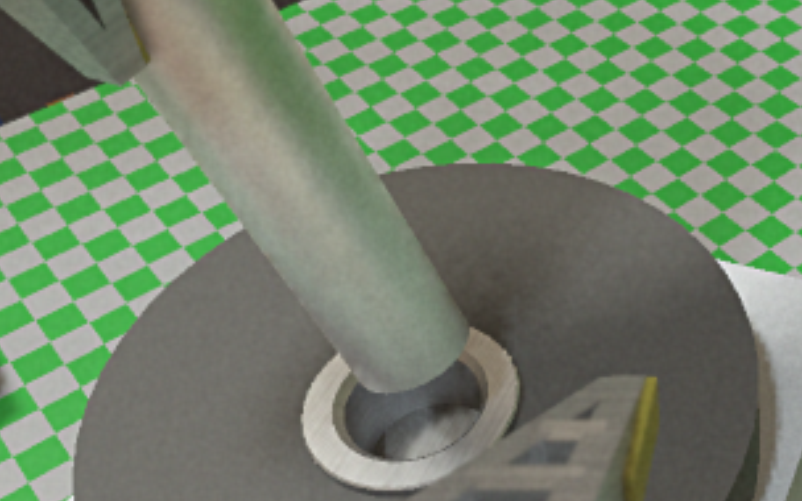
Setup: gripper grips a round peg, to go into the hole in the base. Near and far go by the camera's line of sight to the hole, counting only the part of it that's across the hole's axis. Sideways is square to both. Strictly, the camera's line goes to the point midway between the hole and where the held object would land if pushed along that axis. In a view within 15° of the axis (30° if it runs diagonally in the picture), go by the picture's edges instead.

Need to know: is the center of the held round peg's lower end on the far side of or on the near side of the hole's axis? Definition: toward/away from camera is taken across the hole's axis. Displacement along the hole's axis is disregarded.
Near side

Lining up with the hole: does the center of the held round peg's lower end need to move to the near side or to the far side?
Far side

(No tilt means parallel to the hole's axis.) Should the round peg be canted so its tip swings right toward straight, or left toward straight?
Left

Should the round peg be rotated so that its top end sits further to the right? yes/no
yes

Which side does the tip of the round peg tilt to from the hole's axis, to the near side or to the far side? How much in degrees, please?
Near side, 13°
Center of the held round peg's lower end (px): [413, 350]
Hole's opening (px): [410, 398]
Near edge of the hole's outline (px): [431, 448]
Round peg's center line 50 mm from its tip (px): [225, 70]
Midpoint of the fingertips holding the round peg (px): [189, 12]
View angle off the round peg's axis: 56°
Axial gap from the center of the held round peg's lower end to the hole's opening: 13.4 mm
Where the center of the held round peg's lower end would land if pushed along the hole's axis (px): [434, 400]
